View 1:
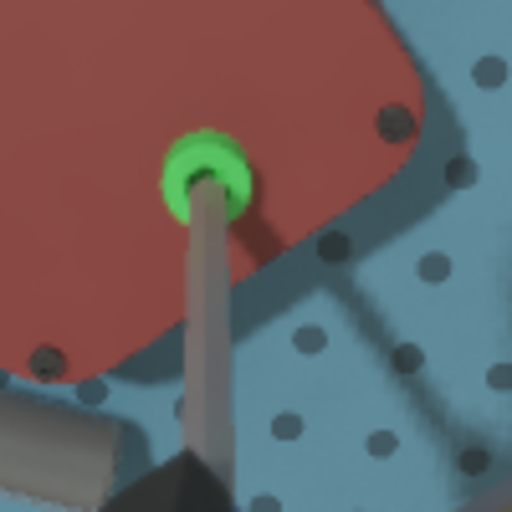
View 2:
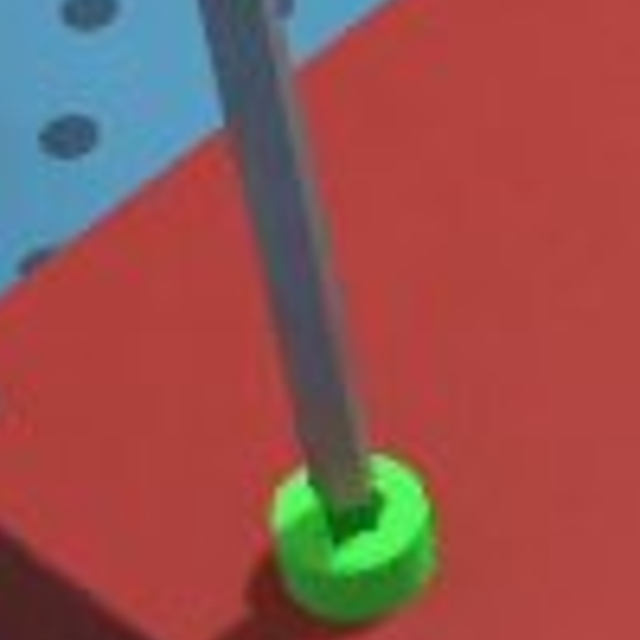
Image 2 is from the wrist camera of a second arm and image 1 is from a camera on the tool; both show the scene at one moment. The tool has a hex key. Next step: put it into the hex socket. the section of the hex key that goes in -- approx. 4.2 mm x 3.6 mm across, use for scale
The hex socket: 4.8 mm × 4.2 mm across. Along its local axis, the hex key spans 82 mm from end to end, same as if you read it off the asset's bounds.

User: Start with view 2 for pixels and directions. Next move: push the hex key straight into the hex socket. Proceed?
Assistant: Yes. It's lined up and straight, so push it straight in.
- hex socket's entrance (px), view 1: [206, 188]
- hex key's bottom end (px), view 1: [208, 194]
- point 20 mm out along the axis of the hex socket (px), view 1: [205, 261]
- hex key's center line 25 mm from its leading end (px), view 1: [208, 293]
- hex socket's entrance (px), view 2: [346, 508]
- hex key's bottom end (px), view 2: [344, 487]
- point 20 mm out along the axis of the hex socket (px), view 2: [300, 290]
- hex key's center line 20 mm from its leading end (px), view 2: [296, 267]
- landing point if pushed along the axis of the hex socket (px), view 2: [349, 510]
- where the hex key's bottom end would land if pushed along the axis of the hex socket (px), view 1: [208, 186]
